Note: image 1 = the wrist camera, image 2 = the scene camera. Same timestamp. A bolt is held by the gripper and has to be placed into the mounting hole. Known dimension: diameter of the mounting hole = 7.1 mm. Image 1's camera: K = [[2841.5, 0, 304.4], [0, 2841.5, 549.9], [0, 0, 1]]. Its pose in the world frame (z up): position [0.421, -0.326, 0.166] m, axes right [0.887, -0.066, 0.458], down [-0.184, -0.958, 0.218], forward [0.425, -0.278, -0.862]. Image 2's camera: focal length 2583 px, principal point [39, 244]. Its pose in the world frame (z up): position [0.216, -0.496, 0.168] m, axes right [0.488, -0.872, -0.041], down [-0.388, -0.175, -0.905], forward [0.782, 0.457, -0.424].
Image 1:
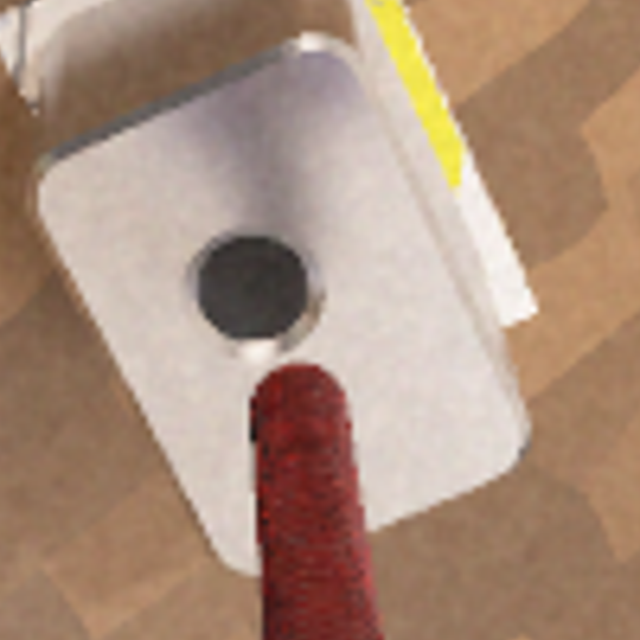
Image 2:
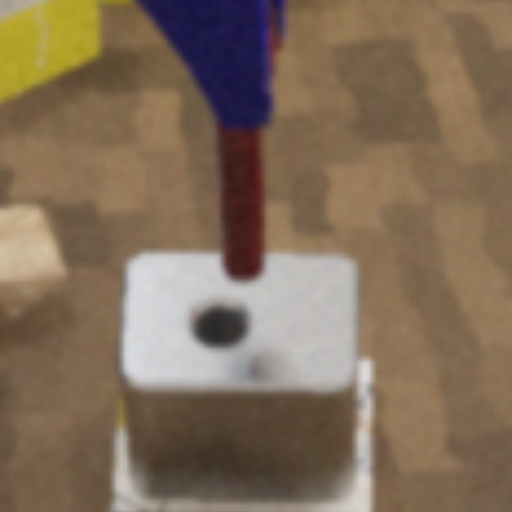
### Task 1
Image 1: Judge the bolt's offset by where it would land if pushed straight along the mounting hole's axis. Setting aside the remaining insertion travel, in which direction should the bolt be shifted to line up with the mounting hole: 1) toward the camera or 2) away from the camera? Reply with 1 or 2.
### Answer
1
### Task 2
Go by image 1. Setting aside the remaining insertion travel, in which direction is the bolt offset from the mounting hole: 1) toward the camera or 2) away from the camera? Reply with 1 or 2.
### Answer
2
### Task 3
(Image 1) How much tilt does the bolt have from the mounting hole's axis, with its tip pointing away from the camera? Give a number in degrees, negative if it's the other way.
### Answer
0
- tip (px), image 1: [298, 406]
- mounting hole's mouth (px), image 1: [253, 294]
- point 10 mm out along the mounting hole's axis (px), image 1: [258, 357]
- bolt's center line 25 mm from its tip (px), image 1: [319, 603]
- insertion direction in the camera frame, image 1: [-0.04, -0.45, 0.89]
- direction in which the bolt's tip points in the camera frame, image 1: [-0.04, -0.45, 0.89]
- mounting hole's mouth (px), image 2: [219, 322]
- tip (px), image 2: [243, 267]
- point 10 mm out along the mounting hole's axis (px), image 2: [217, 277]
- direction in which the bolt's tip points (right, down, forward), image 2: [0.08, 0.61, 0.79]
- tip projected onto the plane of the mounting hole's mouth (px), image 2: [245, 316]
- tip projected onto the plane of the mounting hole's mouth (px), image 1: [290, 334]
